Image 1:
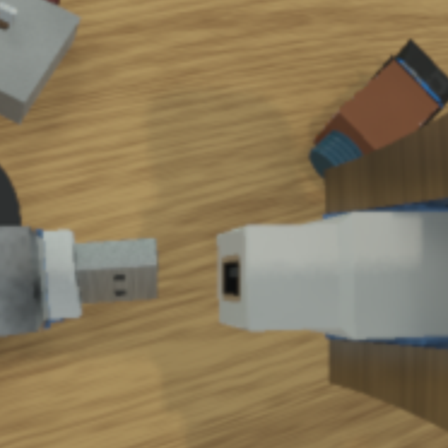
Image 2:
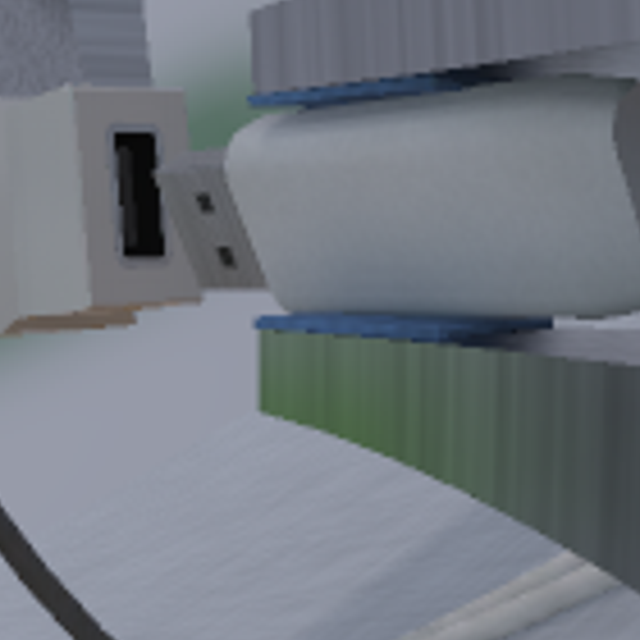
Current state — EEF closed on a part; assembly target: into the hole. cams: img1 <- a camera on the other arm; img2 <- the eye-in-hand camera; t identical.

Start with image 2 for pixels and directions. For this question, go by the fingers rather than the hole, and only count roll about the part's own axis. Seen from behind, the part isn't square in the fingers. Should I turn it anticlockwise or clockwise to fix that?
clockwise
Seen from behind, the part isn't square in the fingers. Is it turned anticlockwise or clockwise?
anticlockwise
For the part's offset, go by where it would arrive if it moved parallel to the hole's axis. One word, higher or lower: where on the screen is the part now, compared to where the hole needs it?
lower
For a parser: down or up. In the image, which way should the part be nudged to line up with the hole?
up
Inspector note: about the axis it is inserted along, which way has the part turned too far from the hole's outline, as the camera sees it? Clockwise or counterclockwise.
counterclockwise
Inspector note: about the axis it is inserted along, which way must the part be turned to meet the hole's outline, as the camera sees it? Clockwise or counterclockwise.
clockwise
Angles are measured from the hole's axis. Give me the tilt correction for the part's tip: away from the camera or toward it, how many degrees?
Away from the camera, 2°
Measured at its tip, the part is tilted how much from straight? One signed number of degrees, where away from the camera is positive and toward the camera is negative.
-2°
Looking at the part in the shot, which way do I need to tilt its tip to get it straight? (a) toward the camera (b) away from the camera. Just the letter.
b
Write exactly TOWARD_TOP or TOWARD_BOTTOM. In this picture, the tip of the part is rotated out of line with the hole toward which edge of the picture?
TOWARD_TOP
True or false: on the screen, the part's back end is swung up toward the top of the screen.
False
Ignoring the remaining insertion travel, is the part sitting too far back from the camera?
No.
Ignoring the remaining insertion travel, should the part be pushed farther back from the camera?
Yes.
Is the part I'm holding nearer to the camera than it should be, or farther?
It's nearer than it should be.
